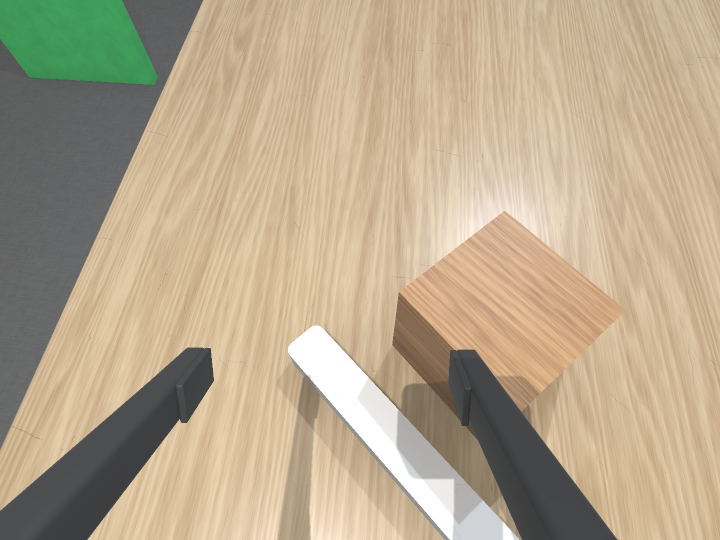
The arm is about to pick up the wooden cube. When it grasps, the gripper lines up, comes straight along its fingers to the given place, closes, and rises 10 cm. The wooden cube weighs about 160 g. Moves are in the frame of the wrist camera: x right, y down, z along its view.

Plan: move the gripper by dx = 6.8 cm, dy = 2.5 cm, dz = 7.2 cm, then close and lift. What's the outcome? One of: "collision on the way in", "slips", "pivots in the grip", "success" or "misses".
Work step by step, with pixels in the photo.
Open fingertips: [436, 388] and [582, 389]
Their height above the table: 4.9 cm
Way in: clear.
The fingers overlap it by 2.0 cm from their tips.
They meet a corner or a slope.
That's too steep for friction to hold.
Answer: slips

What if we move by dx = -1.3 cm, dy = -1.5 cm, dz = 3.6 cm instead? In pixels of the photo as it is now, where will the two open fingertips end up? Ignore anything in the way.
[208, 295] and [387, 296]

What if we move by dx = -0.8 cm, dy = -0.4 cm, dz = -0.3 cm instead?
[177, 351] and [418, 353]

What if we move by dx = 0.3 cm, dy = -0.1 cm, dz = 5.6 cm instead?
[269, 331] and [428, 332]

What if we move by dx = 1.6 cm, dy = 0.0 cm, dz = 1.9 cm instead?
[289, 351] and [493, 352]

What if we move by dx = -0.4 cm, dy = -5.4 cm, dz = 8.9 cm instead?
[267, 201] and [400, 201]

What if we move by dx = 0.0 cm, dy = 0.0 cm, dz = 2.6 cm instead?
[239, 347] and [432, 348]

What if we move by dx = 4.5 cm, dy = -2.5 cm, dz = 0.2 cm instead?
[391, 264] and [625, 265]

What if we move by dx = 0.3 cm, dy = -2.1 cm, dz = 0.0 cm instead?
[223, 279] and [459, 280]
